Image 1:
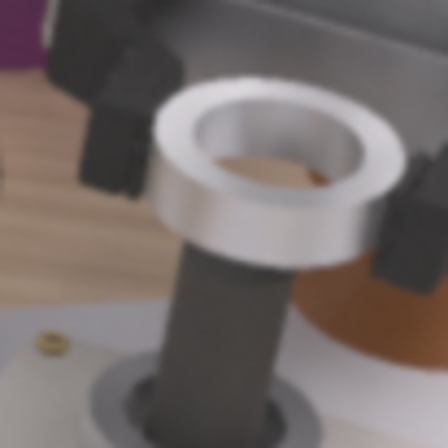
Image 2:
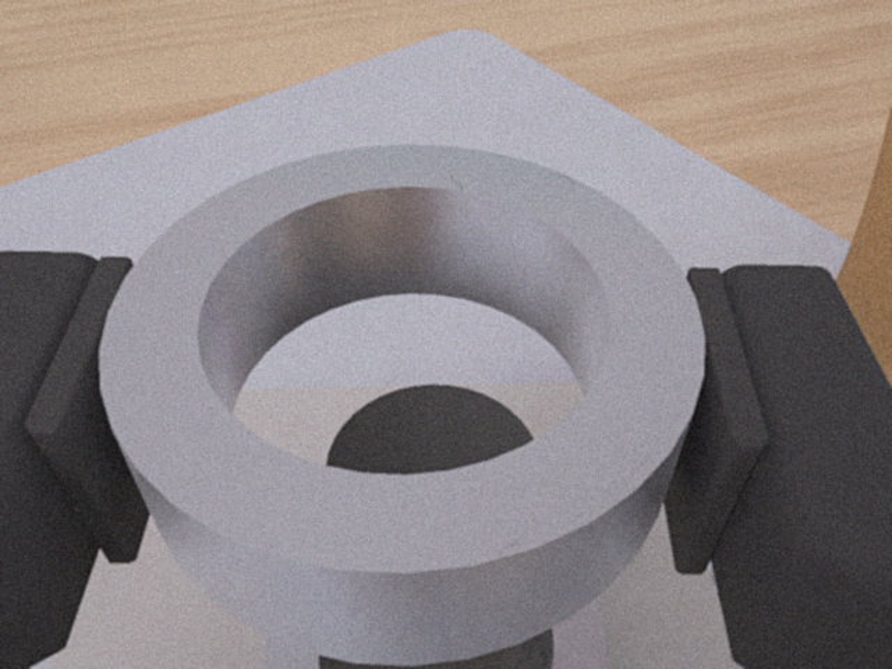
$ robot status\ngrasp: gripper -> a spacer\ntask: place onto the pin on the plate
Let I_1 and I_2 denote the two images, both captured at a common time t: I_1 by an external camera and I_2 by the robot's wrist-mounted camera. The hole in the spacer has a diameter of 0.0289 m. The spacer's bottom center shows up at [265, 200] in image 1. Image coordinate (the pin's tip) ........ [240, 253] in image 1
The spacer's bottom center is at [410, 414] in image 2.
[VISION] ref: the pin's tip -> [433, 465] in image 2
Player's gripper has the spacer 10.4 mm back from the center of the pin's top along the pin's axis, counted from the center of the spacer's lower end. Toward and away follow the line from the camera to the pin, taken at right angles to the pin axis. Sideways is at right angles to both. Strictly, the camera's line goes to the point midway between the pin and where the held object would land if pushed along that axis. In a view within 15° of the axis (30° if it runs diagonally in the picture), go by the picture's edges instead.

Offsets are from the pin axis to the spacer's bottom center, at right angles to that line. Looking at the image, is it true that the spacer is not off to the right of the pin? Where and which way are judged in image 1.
No
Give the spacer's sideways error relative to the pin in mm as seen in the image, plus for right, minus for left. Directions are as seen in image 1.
+2.2 mm
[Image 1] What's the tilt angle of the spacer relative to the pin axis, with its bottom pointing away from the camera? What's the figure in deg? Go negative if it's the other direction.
0
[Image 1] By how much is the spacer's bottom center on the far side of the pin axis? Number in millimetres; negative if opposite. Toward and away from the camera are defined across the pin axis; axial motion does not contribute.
2.1
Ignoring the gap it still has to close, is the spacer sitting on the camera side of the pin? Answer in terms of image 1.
No
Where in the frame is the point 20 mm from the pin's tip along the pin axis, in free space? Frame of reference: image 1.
[261, 158]
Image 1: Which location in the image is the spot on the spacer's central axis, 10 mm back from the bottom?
[276, 152]
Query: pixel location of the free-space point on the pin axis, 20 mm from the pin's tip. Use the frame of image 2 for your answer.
[431, 307]
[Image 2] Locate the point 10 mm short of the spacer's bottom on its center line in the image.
[407, 326]
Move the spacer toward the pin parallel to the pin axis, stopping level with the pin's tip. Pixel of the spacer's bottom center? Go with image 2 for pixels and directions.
[414, 488]
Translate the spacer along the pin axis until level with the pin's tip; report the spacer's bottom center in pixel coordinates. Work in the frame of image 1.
[254, 249]
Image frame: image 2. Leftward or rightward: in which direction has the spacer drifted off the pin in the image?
Leftward
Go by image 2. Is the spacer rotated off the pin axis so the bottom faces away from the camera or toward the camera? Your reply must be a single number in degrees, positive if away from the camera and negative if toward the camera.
0
